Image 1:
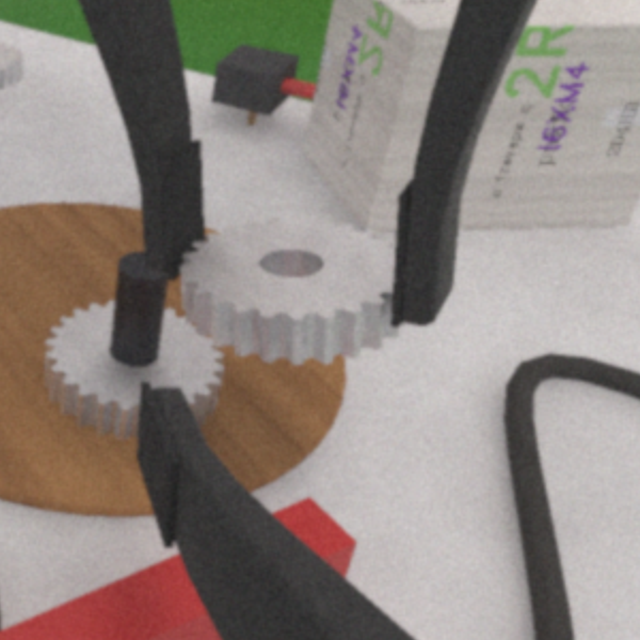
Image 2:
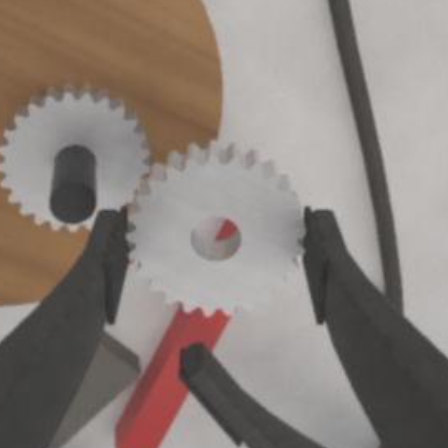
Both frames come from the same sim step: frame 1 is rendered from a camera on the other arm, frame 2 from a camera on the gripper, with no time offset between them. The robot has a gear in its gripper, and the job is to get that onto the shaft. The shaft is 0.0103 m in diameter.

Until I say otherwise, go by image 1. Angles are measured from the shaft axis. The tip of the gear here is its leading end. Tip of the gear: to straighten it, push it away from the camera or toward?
Away
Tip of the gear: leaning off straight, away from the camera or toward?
Toward
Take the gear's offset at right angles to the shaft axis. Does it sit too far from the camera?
No.
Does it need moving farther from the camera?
Yes.
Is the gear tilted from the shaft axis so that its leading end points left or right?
Right
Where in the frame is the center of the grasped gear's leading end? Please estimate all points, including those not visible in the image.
(291, 305)
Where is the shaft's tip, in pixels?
(144, 265)
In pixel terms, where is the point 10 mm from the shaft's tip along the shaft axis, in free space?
(149, 222)
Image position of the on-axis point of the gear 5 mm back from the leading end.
(291, 280)
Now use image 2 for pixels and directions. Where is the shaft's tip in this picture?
(73, 203)
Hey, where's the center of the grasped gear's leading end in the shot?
(216, 219)
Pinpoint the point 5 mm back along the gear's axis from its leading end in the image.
(216, 231)
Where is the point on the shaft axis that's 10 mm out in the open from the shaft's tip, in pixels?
(71, 225)
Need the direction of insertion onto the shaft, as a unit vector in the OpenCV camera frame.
[-0.18, -0.30, 0.94]
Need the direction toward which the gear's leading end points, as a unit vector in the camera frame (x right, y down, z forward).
[0.00, -0.30, 0.95]
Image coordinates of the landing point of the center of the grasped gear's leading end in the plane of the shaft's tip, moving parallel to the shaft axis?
(211, 208)
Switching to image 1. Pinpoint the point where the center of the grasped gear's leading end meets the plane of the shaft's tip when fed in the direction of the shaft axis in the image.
(285, 331)
